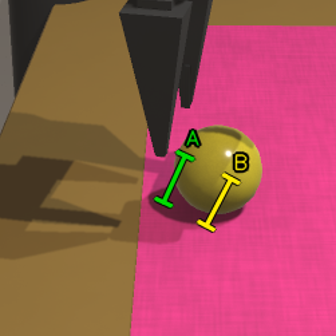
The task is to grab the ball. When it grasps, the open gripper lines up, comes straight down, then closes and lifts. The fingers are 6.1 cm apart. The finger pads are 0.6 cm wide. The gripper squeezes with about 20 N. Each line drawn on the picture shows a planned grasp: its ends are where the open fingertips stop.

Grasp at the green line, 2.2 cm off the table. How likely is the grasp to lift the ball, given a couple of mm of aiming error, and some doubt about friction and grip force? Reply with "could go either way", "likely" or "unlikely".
unlikely
